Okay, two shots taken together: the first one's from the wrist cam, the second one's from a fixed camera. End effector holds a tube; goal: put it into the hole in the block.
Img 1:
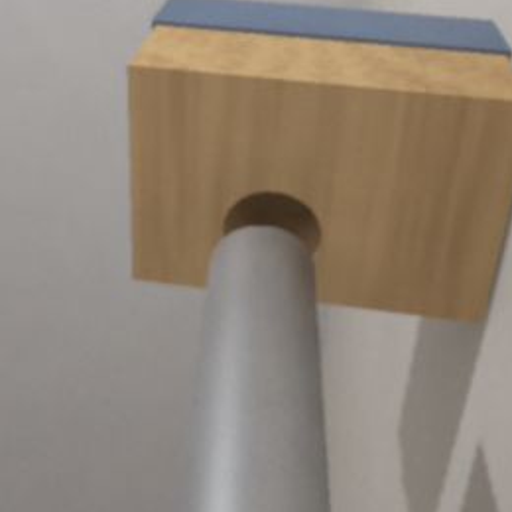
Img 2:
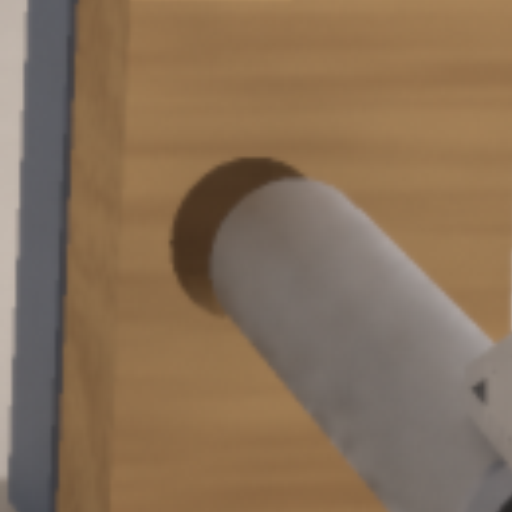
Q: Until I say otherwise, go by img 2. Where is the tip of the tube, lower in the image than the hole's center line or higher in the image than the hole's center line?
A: higher

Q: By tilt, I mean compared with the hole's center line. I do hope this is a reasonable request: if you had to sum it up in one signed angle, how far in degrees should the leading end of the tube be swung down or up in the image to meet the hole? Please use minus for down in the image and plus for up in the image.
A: -4°

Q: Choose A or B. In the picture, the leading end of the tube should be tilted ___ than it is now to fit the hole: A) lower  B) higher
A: A

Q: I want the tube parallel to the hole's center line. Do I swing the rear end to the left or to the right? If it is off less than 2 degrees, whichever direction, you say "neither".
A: neither
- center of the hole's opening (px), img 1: (271, 233)
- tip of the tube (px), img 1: (261, 268)
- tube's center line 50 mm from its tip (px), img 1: (252, 501)
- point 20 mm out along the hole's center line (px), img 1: (263, 293)
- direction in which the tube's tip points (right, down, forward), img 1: [0.06, -0.42, 0.91]
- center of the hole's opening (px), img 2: (250, 239)
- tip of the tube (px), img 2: (290, 259)
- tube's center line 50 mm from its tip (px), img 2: (423, 405)
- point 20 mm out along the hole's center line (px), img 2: (299, 280)
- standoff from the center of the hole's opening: 13.8 mm
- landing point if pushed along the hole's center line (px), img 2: (257, 232)
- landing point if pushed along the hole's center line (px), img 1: (268, 229)

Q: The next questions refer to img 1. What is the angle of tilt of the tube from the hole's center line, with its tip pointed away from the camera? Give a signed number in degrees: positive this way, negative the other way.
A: -1

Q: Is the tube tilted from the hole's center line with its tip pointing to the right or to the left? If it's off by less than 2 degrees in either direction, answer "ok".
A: left

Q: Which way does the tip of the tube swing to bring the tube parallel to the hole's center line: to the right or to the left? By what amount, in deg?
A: right, 4 degrees
